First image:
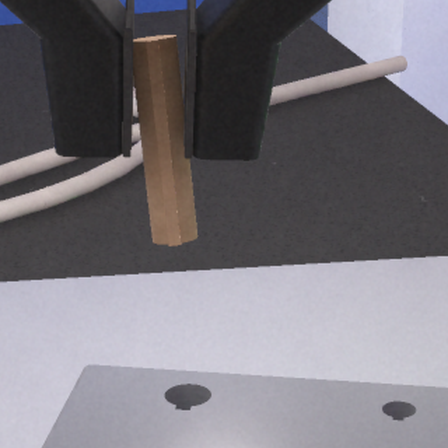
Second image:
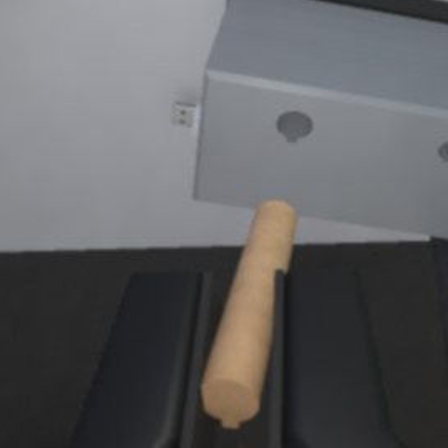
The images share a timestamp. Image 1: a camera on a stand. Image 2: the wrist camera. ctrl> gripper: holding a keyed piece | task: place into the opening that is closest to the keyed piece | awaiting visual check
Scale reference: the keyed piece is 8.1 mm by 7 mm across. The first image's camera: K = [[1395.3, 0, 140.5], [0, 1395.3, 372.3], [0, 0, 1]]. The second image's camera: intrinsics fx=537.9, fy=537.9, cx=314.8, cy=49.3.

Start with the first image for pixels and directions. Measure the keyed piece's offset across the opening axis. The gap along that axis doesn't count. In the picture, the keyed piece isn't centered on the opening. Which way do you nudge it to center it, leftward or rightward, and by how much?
Rightward, 1.3 mm
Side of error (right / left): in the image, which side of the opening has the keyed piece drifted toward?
Left
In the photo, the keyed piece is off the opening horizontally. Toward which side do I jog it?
The right side
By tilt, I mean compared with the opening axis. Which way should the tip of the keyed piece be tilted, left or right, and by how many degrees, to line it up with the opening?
Left, 5 degrees
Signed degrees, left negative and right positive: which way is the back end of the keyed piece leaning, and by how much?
-5°
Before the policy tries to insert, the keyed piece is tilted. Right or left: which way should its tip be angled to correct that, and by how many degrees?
Left, 5 degrees
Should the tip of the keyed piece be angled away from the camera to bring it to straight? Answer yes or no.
yes
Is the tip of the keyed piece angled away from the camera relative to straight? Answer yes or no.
no
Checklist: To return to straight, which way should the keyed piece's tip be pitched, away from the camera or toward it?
The tip should be pitched 10° away from the camera.
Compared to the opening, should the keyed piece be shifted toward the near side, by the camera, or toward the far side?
Toward the near side, 2.7 mm.
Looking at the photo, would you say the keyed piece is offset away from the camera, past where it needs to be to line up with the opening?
Yes
